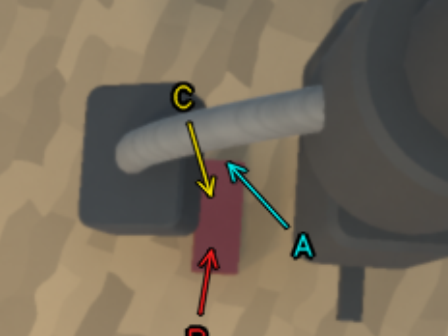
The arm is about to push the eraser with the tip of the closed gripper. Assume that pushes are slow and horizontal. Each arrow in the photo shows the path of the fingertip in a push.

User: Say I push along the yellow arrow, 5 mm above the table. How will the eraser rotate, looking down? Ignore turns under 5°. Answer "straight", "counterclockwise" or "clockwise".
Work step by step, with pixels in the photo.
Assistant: The push goes from (189, 123) to (210, 194).
In the photo, it goes mostly down.
The center of mass is at (217, 217).
The push's line passes through the center of mass.
Pushing down, through the center of mass, slides it with almost no turn.
Answer: straight
